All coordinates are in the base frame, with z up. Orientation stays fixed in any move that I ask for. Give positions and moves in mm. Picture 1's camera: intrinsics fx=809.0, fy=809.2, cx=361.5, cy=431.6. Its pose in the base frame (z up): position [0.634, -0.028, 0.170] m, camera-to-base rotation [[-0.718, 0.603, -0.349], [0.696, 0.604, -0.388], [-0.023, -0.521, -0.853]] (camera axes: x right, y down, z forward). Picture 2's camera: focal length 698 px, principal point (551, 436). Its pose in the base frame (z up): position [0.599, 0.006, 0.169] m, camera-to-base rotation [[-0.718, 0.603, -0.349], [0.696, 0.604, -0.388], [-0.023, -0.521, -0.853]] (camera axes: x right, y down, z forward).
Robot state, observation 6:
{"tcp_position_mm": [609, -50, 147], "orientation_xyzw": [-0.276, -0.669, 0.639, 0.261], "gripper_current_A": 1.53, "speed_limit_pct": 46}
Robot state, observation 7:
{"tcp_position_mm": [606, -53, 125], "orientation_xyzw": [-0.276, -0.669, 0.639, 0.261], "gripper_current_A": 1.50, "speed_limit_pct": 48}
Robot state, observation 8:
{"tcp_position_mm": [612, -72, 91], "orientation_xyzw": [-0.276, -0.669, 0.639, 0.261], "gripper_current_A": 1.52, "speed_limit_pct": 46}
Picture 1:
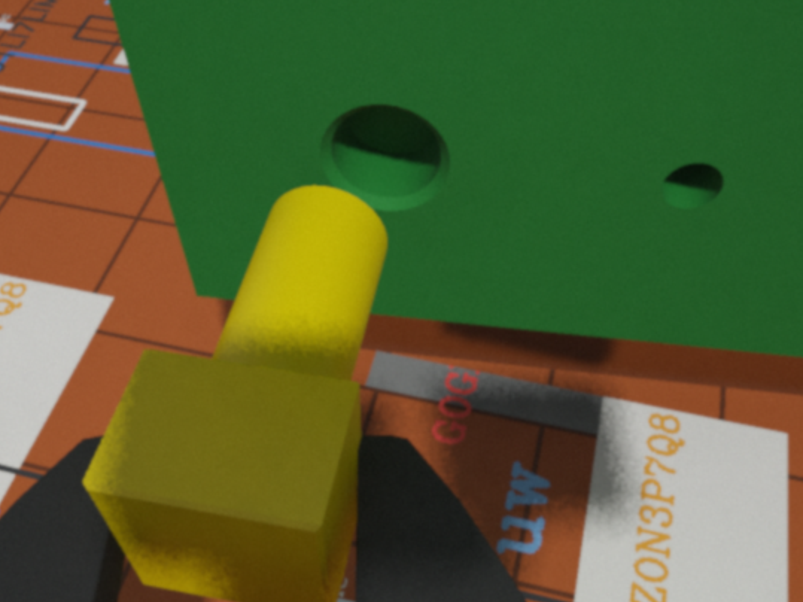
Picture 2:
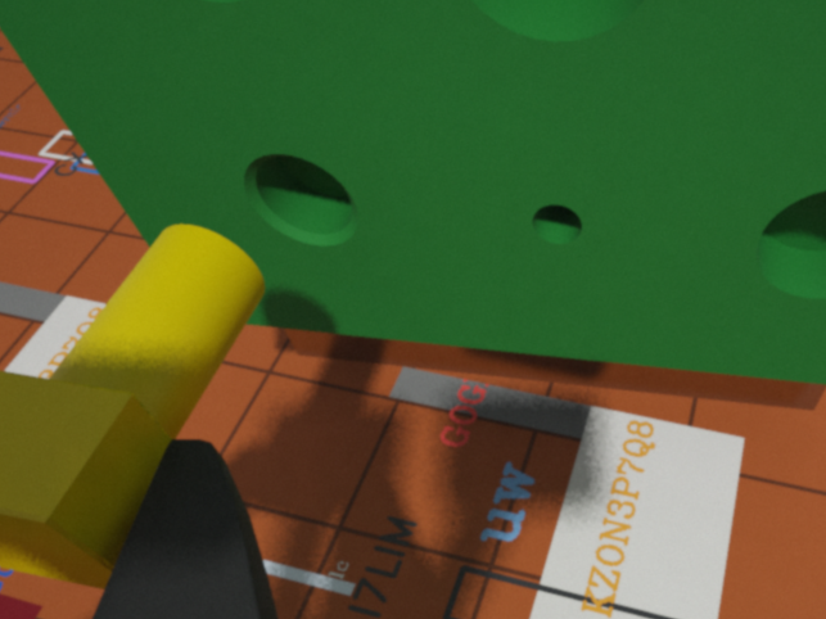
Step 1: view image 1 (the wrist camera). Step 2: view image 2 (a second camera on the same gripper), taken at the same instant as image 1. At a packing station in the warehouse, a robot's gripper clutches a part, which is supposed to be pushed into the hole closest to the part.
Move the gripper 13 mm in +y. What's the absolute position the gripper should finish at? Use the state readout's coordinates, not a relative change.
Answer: [612, -59, 91]
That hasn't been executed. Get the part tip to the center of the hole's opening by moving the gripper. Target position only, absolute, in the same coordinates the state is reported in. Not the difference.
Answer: [591, -82, 85]
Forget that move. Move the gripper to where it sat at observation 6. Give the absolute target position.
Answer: [609, -50, 147]
